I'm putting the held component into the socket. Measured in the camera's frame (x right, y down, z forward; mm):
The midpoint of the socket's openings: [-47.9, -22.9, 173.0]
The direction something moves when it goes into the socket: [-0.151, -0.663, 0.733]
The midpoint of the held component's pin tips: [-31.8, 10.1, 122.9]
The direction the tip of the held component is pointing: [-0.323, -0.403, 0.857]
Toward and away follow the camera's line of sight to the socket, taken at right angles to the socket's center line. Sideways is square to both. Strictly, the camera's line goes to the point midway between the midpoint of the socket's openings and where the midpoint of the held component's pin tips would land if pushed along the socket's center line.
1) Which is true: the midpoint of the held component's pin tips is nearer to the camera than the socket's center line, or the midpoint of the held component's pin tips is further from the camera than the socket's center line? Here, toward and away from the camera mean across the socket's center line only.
nearer
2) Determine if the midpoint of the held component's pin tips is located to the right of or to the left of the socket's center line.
right
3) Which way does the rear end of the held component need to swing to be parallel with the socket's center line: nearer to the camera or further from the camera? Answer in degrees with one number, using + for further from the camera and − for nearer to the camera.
18
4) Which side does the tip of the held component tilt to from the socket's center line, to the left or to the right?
left
